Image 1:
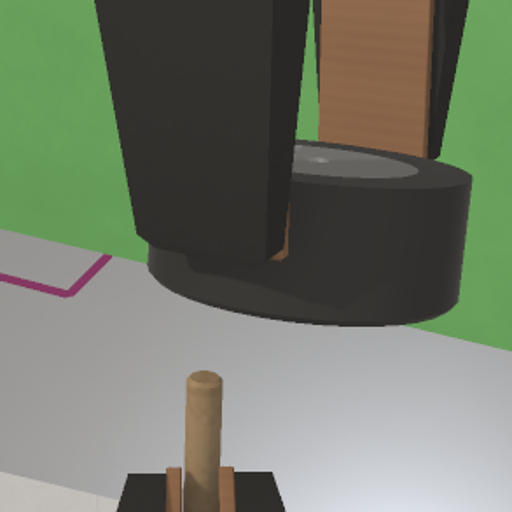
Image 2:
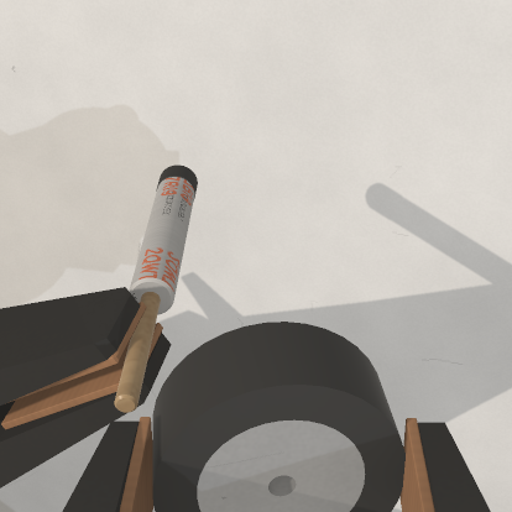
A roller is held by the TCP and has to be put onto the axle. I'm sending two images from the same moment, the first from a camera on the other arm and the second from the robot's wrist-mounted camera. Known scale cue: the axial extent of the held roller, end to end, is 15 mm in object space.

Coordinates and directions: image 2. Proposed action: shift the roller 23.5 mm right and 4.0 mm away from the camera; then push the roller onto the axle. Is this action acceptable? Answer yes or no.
No. That move goes the wrong way. Swing the roller's back end 8 deg left, pivoting on its leading end. Move the roller 23.5 mm left and 4.0 mm away from the camera. Then push it straight on.

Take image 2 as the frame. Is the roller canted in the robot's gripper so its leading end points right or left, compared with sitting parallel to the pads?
Left
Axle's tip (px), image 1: x=204, y=376
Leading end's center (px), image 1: x=301, y=283
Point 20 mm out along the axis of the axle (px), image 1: x=209, y=195
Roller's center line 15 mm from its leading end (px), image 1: x=313, y=162
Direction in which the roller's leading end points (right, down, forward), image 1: [-0.09, 0.99, 0.12]
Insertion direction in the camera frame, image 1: [-0.03, 0.97, 0.24]
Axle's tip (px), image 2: x=125, y=405
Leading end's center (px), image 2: x=269, y=413
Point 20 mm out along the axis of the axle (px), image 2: x=102, y=501
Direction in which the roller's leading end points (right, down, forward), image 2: [-0.15, -0.43, 0.89]
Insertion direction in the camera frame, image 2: [-0.01, -0.44, 0.90]
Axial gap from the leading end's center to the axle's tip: 2.7 mm
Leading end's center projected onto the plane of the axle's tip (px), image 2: x=269, y=402
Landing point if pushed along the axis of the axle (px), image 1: x=300, y=304
